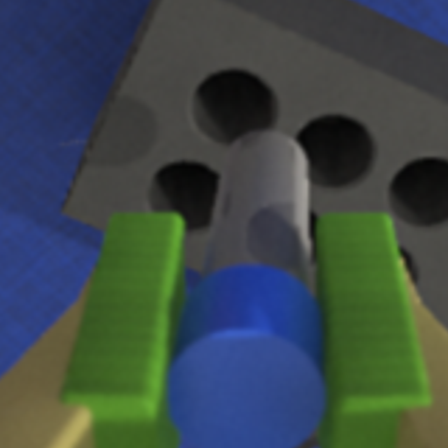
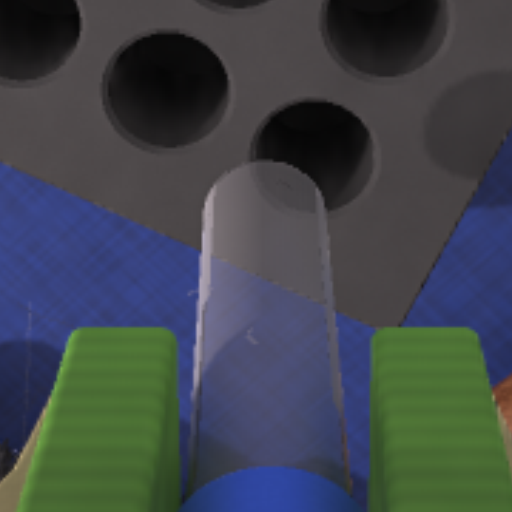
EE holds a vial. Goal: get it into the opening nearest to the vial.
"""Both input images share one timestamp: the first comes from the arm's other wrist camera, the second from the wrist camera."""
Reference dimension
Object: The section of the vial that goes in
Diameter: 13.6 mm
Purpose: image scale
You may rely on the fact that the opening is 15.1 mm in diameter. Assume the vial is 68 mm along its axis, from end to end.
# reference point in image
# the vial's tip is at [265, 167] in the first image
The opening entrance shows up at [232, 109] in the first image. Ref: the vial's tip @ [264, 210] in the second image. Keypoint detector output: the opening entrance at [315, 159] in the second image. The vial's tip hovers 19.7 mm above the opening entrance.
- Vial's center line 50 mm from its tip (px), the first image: [252, 314]
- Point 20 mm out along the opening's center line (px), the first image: [229, 158]
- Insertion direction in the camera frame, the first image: [0.00, -0.28, 0.96]
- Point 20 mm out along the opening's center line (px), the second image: [316, 225]
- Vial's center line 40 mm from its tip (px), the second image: [268, 442]
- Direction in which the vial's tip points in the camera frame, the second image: [-0.03, -0.36, 0.93]
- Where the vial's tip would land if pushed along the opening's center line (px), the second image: [268, 147]
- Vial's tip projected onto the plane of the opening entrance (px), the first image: [265, 118]
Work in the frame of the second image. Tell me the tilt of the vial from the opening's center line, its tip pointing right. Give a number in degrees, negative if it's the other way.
-2
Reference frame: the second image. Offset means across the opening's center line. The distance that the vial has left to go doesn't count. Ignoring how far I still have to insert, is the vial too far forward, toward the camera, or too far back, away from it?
It's too far forward.
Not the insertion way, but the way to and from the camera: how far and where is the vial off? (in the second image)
1.6 mm too close to the camera
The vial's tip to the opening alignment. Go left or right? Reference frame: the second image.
Right
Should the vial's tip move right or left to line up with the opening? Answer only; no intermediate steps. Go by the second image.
Right
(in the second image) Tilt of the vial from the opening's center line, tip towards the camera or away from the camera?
Towards
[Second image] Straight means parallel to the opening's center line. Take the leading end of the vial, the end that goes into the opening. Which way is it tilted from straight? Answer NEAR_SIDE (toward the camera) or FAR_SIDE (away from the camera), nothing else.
NEAR_SIDE
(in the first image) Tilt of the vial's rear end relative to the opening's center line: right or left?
Left
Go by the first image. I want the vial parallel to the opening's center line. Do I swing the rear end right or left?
Right
